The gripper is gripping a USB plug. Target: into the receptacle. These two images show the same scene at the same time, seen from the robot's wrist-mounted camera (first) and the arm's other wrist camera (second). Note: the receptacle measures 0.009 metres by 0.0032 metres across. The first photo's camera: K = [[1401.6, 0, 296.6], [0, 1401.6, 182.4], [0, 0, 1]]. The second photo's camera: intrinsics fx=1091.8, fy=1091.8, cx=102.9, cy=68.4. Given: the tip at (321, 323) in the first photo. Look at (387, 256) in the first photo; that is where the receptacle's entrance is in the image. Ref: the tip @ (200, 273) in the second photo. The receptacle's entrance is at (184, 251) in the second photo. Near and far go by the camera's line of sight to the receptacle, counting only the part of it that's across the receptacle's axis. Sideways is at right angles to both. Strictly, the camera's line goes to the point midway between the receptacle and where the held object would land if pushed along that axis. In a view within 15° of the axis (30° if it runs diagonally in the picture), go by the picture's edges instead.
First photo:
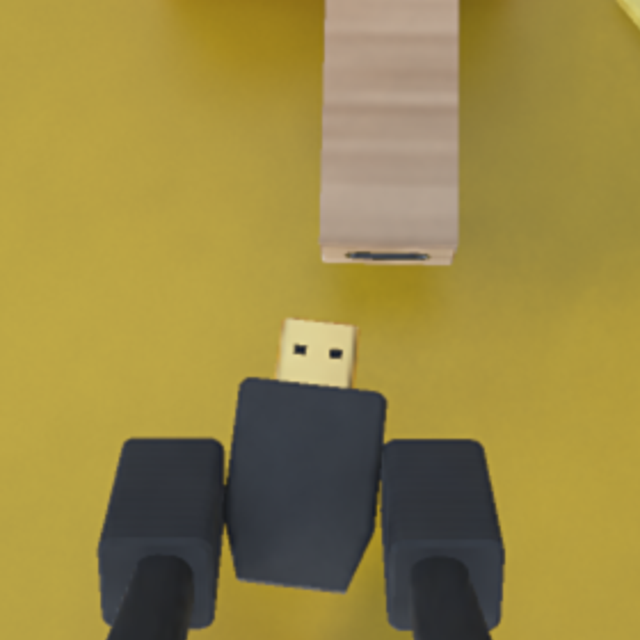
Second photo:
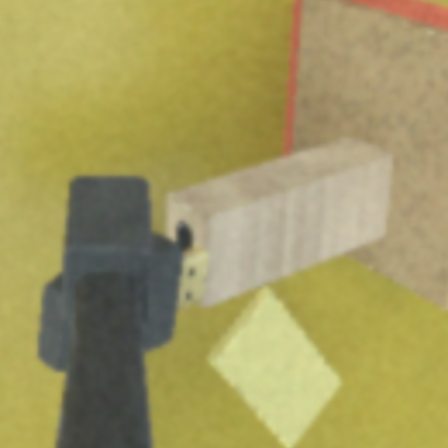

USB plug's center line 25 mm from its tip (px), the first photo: (292, 571)
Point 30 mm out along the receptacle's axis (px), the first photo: (384, 522)
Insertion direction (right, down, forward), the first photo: [0.03, -0.97, 0.25]
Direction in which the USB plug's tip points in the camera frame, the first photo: [0.12, -0.93, 0.34]
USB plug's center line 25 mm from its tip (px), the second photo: (59, 325)
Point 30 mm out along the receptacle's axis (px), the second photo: (19, 309)
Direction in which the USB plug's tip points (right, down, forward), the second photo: [0.75, -0.13, 0.65]
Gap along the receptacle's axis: 10.5 mm
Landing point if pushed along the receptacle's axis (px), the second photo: (256, 252)
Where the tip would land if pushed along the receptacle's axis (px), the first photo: (324, 224)
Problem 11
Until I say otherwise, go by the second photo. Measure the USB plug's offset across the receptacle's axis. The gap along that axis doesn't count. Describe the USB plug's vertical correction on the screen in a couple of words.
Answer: Move it up
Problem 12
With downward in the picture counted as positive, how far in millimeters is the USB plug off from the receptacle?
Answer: +3.8 mm
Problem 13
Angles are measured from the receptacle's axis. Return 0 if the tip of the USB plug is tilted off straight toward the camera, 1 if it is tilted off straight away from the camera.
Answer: 1
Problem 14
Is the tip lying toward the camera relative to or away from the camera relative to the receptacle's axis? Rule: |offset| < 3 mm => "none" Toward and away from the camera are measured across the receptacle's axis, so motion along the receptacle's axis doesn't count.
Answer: Toward
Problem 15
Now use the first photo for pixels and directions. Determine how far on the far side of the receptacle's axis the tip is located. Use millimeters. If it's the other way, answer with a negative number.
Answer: -15.8
